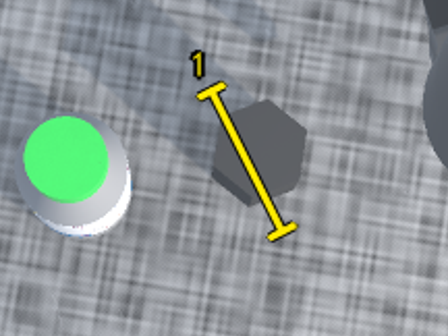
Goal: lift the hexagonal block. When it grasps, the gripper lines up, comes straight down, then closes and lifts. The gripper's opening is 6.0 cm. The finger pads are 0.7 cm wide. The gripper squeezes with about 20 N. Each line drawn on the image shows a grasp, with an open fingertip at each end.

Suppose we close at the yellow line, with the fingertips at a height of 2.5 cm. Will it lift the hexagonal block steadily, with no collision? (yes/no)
yes
